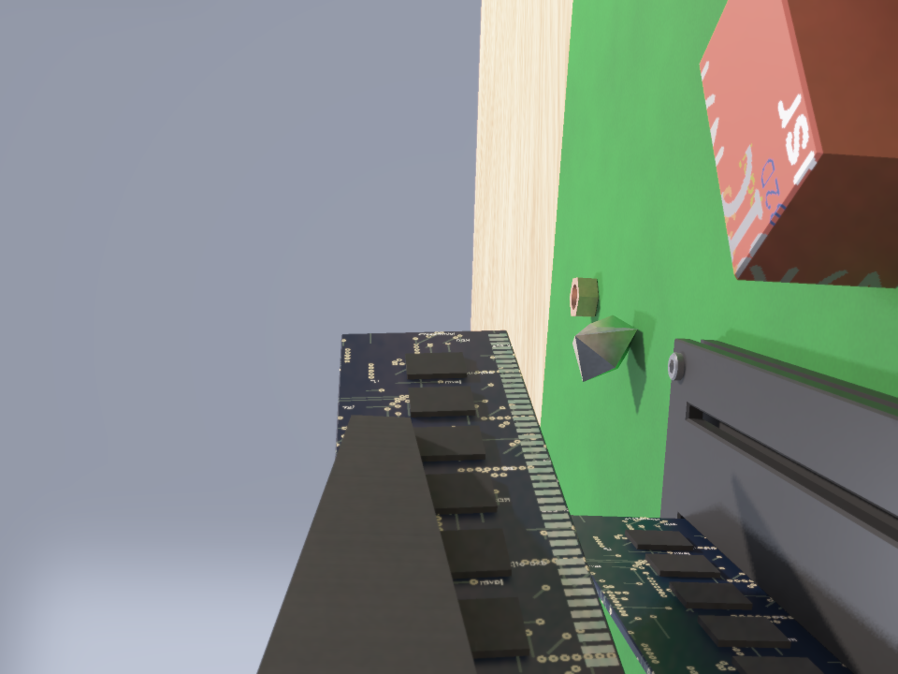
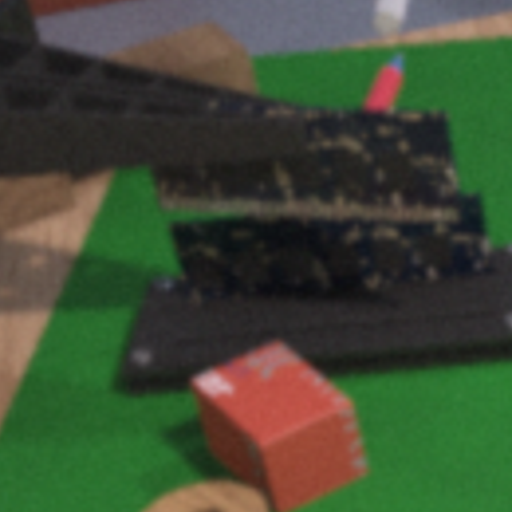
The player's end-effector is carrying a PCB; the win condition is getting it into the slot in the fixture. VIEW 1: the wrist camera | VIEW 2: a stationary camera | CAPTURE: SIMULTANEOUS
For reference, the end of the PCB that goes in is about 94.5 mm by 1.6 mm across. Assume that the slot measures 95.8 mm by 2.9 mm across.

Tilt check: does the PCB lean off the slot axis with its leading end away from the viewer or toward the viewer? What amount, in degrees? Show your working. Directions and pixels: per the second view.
If it were straight, the PCB would be seen about 62° from end-on
It's seen about 66° from end-on
Its tail end leans 66 - 62 = 4° away from the viewer, so its leading end points toward the viewer
=> 4° toward

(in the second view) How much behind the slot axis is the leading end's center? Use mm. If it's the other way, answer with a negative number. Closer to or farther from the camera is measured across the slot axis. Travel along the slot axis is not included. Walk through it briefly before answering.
The second view: leading end at (309,215), slot at (334,325)
The first view: leading end at (548,456), slot at (785,468)
Let g be the gap along the axis, d the offset away from the second view's camera, and s the offset to the right in the second view
s ≈ 0.0 mm
In the second view it looks 31.9 mm out along the axis: 0.85 g + 0.52 d = 31.9
In the first view it looks -0.5 mm across the axis (down is positive): 1.0 d - 0.02 s = -0.5
Solving: g = 37.8 mm, d = -0.5 mm
=> -0.5

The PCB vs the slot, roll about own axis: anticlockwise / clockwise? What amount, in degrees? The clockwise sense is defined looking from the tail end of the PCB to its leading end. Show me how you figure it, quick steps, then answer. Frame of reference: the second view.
Across its leading end, its midline runs from (168,209) to (456,221)
Matched to the slot, that would run from (153,230) to (465,200)
So it's rolled about 17° clockwise
=> 17° clockwise

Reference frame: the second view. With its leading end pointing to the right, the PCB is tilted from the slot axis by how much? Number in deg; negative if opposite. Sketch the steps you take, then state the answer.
Leading end at (309,215)
30 mm back along its center line: (288,116)
If it were straight, that would be at (287,119)
The difference has a component of 1.4 px to the right
At about 3.66 px/mm, that's 1.4 / 3.66 = 0.4 mm
Its tail end leans asin(0.4 / 30) = 1° that way, so its leading end points to the left
=> -1
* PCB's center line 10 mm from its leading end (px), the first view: (484,458)
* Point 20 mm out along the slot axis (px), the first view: (661,463)
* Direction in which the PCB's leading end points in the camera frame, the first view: [1.00, -0.02, 0.08]
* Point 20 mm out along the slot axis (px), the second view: (321,267)
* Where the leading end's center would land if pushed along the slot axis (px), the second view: (334,326)
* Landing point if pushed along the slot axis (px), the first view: (785,465)

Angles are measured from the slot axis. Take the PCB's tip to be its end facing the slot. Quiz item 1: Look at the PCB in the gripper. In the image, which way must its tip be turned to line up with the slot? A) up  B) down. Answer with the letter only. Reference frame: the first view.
B

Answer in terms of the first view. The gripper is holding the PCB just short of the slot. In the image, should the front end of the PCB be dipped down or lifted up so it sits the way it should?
down
